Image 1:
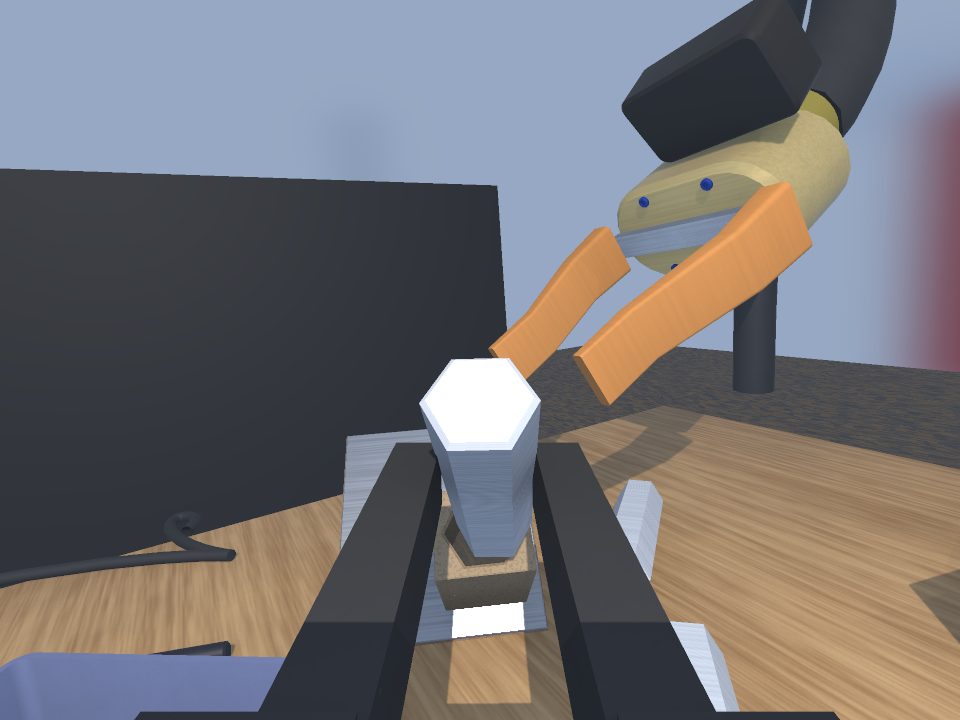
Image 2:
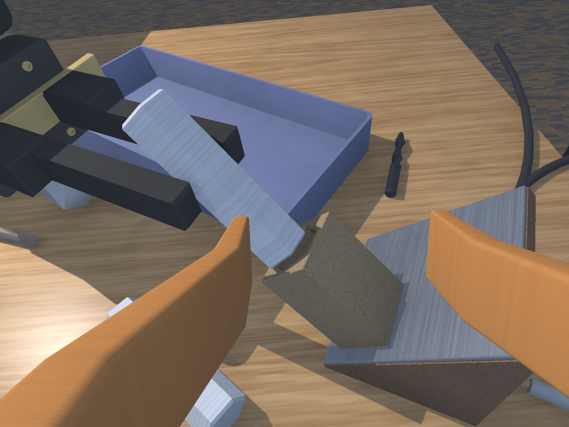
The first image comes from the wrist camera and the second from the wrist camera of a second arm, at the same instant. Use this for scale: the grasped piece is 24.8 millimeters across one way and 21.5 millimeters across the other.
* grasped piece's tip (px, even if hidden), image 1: (494, 524)
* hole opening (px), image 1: (481, 529)
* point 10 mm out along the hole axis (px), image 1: (481, 519)
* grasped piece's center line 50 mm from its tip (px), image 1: (486, 463)
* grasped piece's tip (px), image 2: (286, 248)
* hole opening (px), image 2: (294, 246)
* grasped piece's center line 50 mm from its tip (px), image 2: (202, 167)
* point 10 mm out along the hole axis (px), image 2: (279, 232)
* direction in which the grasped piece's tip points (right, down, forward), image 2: [0.68, 0.68, 0.26]
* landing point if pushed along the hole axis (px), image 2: (291, 253)
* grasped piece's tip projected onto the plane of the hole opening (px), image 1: (494, 527)

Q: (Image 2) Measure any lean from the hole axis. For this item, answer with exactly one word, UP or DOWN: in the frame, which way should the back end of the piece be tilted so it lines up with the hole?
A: DOWN

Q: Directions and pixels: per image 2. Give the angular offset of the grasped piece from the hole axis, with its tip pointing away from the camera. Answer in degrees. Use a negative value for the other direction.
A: -1.6

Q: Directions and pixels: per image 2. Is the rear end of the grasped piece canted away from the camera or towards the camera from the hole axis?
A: away

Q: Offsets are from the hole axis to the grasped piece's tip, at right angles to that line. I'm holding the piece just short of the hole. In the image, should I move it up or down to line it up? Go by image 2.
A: up

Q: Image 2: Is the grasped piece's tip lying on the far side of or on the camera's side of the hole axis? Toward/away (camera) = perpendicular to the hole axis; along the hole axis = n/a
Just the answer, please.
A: camera's side

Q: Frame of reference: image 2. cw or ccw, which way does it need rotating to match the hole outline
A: ccw

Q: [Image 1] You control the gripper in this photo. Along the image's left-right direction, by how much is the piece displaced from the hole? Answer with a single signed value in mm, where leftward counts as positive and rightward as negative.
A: -4.1 mm

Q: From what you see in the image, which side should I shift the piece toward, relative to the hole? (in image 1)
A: The left

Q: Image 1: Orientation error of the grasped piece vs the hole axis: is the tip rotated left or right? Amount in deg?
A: right, 2.7°

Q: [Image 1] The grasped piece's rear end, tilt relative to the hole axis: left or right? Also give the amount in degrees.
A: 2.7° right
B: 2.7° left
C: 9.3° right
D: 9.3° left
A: B
